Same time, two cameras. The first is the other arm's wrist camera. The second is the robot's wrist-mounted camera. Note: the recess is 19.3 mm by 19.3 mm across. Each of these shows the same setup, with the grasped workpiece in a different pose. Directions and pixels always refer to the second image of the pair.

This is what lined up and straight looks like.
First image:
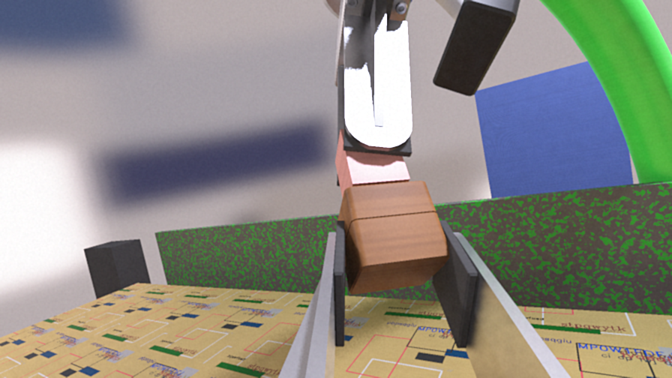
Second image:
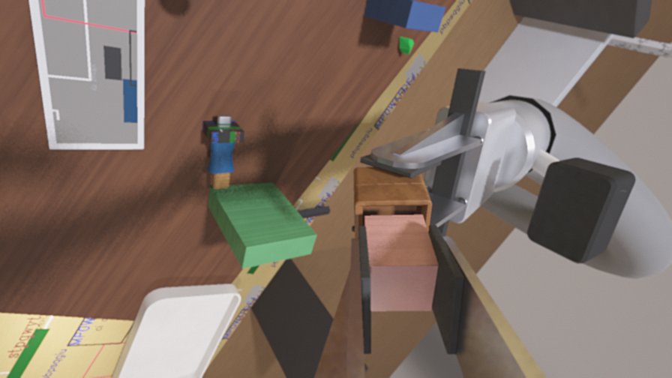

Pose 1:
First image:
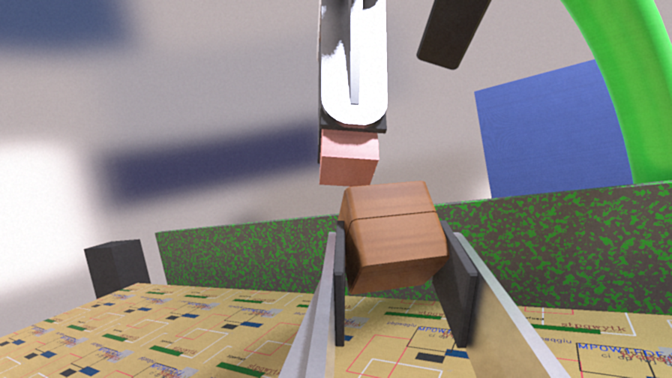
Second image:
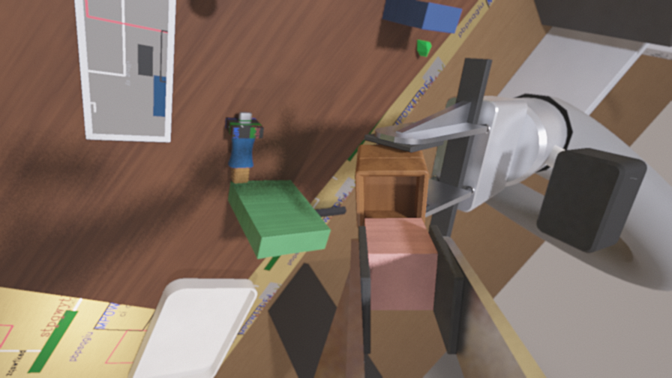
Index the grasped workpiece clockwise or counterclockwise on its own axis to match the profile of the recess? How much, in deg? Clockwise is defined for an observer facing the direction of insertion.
counterclockwise, 0.9°
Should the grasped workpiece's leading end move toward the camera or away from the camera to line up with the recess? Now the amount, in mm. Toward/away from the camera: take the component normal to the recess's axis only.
toward, 7.8 mm

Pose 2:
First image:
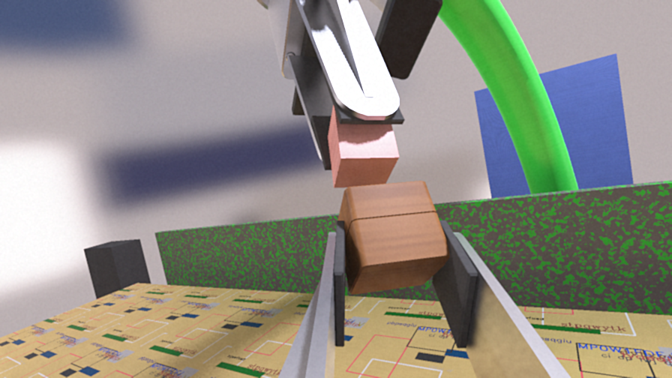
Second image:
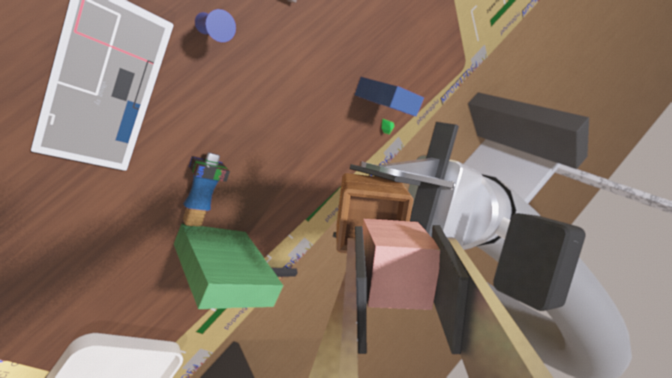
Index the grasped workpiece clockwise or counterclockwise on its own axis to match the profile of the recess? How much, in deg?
clockwise, 1.0°
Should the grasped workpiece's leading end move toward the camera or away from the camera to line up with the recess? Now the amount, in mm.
toward, 4.4 mm

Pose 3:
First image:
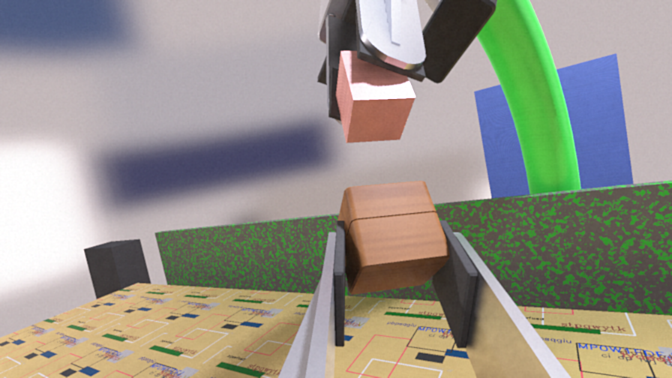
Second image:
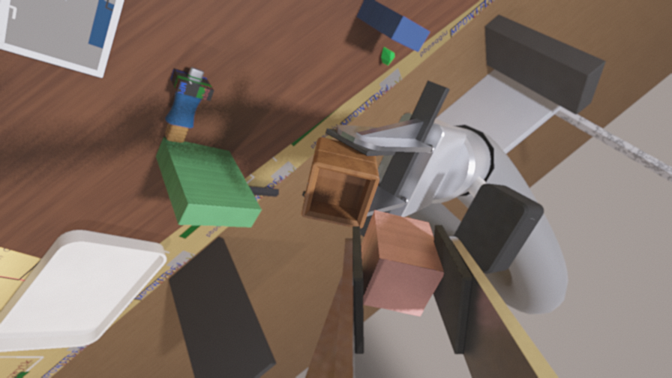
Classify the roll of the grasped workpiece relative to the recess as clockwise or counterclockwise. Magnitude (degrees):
clockwise, 0.6°
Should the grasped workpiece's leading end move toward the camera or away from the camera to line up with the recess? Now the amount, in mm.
toward, 5.4 mm
